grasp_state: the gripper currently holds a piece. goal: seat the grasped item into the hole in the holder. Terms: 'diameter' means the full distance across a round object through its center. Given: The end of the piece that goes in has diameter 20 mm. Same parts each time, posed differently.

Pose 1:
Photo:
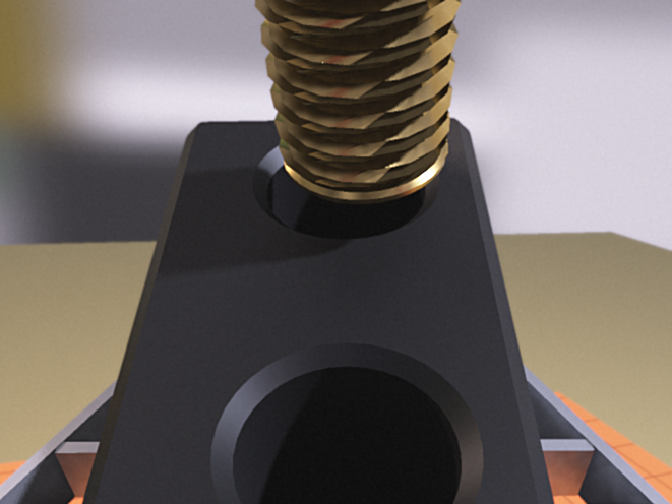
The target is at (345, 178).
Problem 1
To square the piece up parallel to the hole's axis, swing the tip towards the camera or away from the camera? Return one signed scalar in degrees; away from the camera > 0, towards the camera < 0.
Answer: -1.6

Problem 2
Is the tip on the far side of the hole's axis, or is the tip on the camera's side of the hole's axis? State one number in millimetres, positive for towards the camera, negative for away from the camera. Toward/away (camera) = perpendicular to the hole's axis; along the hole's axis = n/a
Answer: 5

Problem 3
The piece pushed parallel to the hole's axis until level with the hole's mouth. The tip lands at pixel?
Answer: (364, 199)

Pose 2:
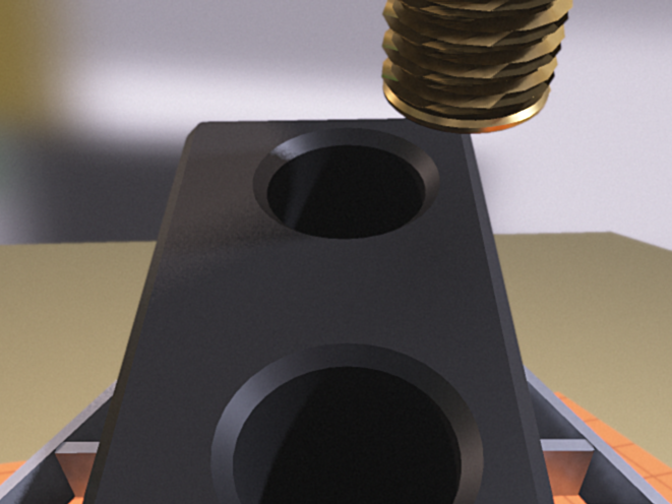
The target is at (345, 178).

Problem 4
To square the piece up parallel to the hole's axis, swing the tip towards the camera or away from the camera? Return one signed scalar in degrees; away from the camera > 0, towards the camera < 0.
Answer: 0.0

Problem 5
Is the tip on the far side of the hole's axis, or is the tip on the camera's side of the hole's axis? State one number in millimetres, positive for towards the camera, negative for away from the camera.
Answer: -2

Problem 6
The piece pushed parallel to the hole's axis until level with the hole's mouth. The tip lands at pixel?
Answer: (452, 173)

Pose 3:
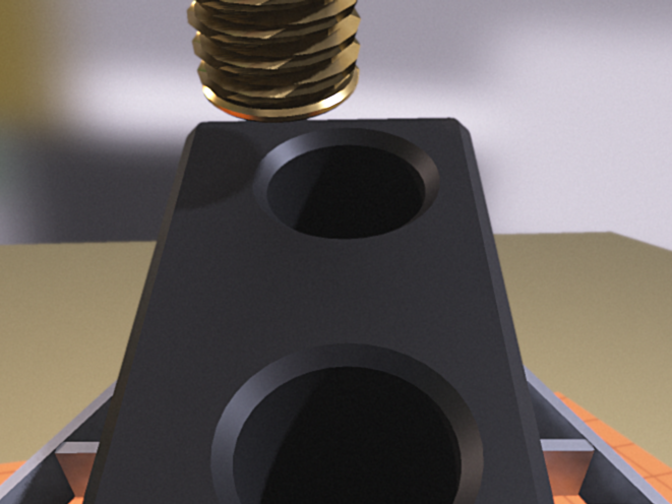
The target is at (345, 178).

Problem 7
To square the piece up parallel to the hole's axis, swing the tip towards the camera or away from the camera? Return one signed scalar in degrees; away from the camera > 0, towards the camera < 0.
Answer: 0.9

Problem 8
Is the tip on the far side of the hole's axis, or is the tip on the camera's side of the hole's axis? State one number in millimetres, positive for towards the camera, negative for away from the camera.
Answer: -6

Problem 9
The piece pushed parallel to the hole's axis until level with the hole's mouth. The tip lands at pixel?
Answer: (287, 156)

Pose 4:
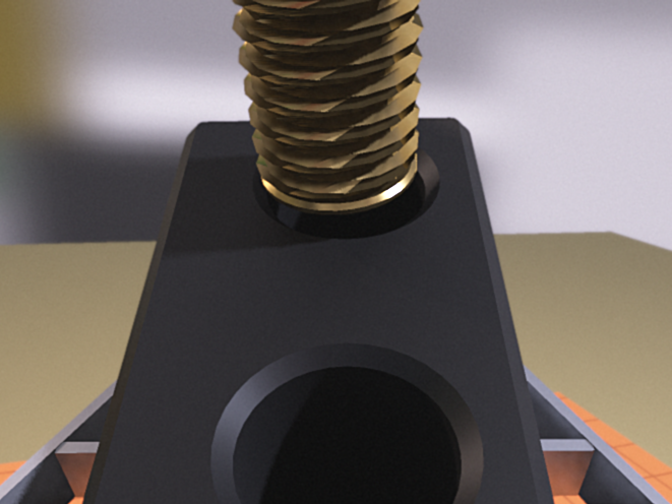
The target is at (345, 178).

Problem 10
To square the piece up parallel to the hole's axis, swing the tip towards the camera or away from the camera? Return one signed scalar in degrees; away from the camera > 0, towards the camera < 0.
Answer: 2.7

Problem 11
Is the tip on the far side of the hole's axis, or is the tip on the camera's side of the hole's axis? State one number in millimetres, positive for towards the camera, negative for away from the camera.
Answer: 3

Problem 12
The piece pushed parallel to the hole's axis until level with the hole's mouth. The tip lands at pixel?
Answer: (339, 191)

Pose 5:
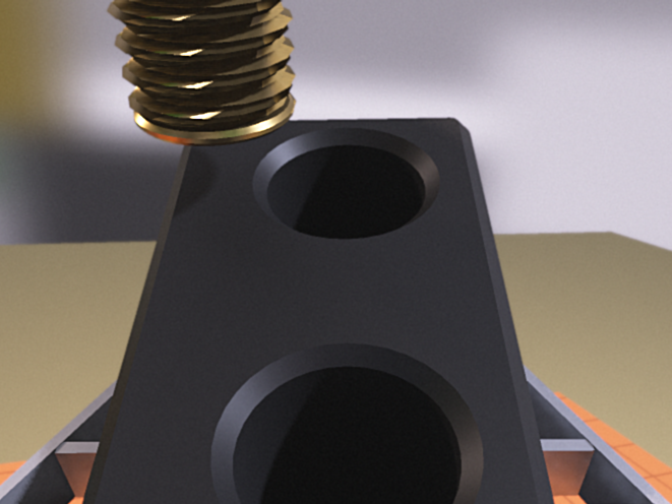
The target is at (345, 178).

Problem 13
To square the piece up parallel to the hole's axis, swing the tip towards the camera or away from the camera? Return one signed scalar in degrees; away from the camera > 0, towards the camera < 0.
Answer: 8.1

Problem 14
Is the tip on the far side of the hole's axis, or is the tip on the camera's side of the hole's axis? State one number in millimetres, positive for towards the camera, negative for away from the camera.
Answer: -3

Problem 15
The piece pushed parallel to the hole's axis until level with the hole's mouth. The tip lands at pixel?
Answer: (227, 176)

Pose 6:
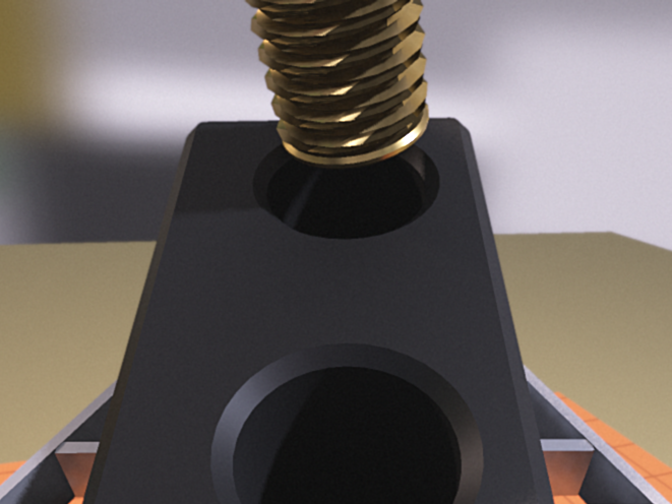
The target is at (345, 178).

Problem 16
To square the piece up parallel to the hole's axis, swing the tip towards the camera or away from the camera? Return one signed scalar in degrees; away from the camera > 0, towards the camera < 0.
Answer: 2.3

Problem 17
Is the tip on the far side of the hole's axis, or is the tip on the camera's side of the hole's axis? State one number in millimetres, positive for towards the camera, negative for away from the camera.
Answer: -5

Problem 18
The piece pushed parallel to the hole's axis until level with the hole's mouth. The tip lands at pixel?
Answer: (355, 156)

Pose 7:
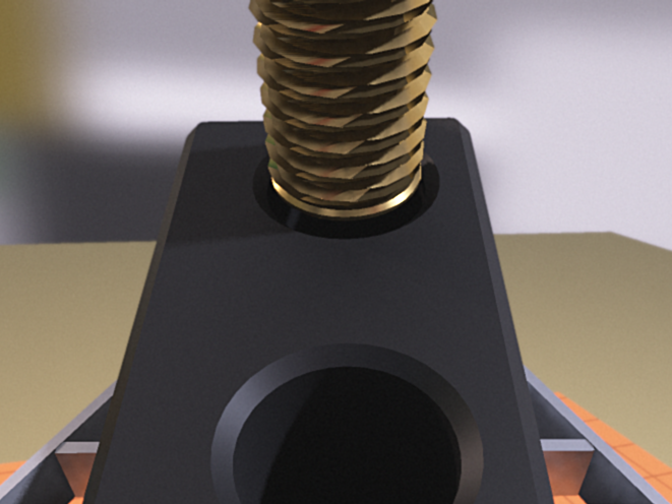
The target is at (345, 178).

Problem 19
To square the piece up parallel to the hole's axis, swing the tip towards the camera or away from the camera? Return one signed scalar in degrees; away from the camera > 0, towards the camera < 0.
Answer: 0.0

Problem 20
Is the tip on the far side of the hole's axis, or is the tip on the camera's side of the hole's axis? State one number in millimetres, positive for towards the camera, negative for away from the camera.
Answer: 0

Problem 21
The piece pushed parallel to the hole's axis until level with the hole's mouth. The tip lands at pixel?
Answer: (345, 178)

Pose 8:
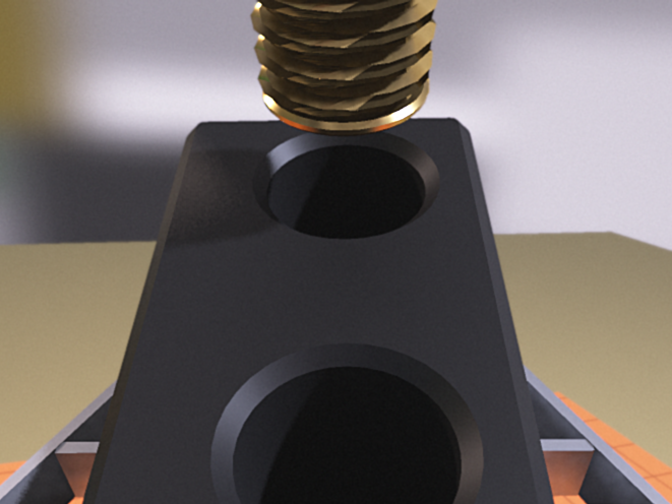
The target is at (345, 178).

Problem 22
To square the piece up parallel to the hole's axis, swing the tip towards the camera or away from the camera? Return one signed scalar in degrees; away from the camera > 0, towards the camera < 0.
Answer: 0.0

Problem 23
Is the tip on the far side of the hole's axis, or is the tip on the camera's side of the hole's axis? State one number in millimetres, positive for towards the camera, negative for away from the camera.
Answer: 0

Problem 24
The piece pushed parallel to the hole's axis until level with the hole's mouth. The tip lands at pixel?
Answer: (346, 179)
